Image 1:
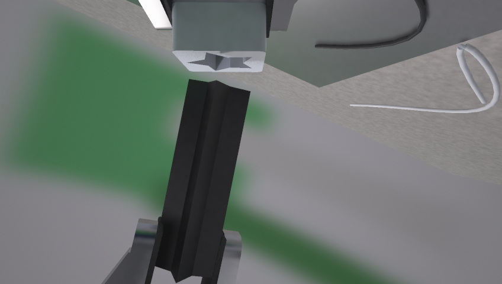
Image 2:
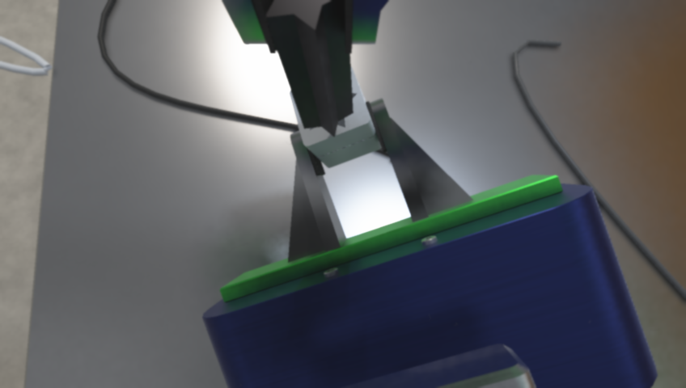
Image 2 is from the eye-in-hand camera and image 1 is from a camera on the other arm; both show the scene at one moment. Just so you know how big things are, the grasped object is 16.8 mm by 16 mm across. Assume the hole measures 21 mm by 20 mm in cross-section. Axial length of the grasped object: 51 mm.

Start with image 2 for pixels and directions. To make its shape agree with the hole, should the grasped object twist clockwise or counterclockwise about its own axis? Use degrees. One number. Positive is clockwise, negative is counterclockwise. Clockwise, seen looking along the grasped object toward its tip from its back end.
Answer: -17

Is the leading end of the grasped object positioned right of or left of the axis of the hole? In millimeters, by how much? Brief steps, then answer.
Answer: Tip at [326, 113], hole at [327, 105]
Gap along the axis ≈ 8.6 mm
Pushed straight in, it lands at [333, 123]
Its miss has a component of 5.5 px right
Scale that way ≈ 2.77 px/mm
Offset = 5.5 / 2.77 = 2.0 mm
=> Right, 2.0 mm

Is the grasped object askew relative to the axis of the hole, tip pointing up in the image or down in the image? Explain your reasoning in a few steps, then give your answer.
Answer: Tip at [326, 113]
30 mm back along its center line: [315, 58]
If it were straight, that would be at [292, 64]
The difference has a component of 4.7 px up in the image
At about 3.6 px/mm, that's 4.7 / 3.6 = 1.3 mm
Its back end leans asin(1.3 / 30) = 2° that way, so its tip points down in the image
=> Down

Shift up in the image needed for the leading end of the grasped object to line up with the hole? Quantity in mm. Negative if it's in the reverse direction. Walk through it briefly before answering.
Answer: Tip at [326, 113], hole at [327, 105]
Gap along the axis ≈ 8.6 mm
Pushed straight in, it lands at [333, 123]
Its miss has a component of 19.2 px down in the image
Scale that way ≈ 2.66 px/mm
Offset = 19.2 / 2.66 = 7.2 mm
=> +7.2

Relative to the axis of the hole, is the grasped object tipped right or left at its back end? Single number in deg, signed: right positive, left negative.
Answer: +11

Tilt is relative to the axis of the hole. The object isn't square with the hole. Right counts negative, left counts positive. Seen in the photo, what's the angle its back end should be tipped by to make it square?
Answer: 11°
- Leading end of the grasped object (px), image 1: [220, 87]
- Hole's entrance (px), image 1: [222, 62]
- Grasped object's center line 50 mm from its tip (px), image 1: [185, 263]
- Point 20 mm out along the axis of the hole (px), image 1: [222, 128]
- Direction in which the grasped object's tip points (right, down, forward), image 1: [0.20, -0.98, -0.01]
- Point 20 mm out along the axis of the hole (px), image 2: [309, 76]
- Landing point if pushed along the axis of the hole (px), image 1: [221, 55]
